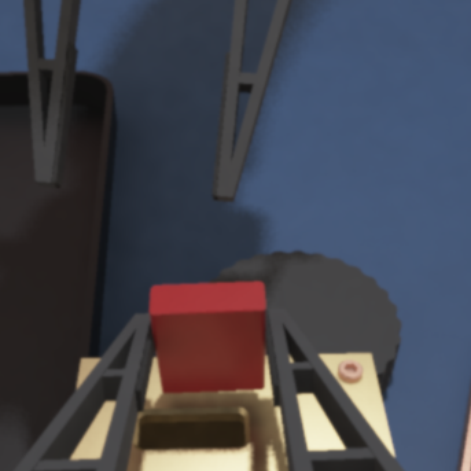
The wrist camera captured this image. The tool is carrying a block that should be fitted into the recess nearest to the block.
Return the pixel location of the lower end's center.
(213, 377)
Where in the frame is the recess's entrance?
(191, 428)
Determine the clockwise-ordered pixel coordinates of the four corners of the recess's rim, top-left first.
(139, 412), (244, 410), (246, 444), (136, 447)
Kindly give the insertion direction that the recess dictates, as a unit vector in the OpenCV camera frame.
[-0.01, 0.71, 0.70]
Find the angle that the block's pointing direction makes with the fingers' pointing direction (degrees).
67°
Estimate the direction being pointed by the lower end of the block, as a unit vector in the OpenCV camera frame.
[0.02, 0.70, 0.71]
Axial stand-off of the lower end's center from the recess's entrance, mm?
6.6 mm
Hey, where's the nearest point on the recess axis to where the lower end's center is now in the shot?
(190, 407)
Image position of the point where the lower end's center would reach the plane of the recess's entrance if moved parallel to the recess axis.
(213, 398)
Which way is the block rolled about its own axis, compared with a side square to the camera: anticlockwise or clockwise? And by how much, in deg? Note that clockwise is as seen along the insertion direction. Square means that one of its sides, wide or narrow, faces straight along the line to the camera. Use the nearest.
Clockwise, 3°
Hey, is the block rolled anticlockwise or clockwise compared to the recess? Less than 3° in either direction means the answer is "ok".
ok
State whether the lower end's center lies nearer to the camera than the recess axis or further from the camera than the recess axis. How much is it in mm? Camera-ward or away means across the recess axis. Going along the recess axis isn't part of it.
Further, 7.3 mm
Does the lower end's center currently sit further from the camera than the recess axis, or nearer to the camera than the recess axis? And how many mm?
Further, 7.3 mm
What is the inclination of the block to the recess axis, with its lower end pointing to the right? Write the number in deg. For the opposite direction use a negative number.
2
